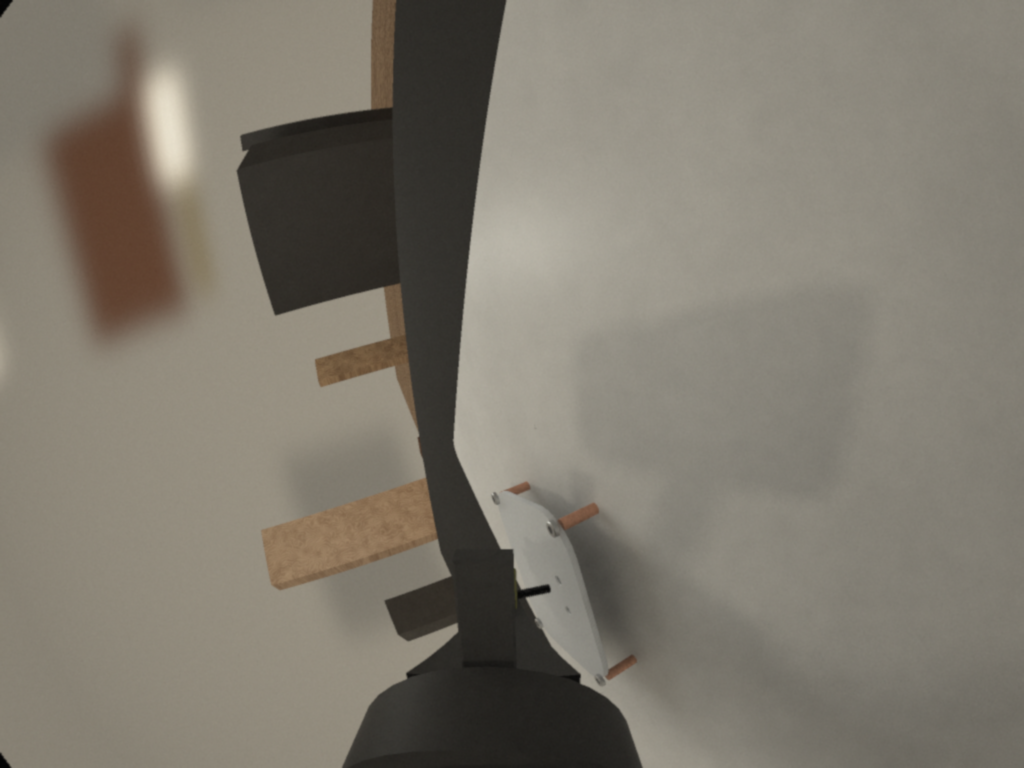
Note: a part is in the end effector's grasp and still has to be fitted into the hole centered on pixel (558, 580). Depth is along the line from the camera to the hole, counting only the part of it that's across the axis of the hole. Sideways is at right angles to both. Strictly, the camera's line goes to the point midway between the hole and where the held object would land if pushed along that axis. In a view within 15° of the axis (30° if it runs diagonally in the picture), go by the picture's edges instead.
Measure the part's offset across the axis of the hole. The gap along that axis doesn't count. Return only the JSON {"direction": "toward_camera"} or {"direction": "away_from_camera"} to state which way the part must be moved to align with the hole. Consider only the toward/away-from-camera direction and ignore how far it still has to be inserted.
{"direction": "away_from_camera"}
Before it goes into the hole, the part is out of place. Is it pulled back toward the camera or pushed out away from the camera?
Pulled back
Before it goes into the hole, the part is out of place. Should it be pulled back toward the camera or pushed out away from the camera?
Pushed out
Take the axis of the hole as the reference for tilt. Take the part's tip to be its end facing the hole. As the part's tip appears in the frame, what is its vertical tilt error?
Tip tilted down
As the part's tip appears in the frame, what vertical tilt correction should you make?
Tip tilted up
